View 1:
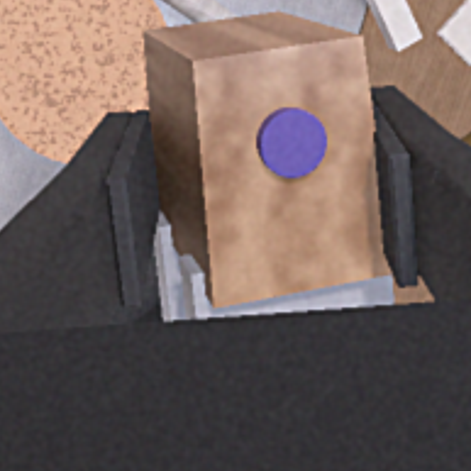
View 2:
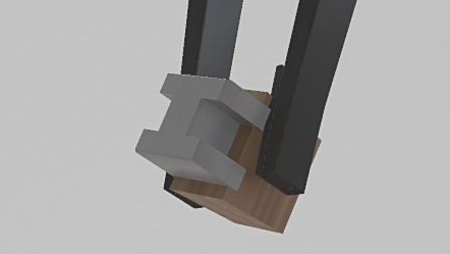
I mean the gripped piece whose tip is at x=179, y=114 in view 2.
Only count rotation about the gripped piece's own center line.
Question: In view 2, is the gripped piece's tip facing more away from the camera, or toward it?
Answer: Toward
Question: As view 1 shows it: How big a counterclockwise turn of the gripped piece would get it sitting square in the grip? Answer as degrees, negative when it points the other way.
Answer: -16
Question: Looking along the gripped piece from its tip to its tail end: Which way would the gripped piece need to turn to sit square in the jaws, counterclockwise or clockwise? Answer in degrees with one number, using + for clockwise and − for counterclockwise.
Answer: -16
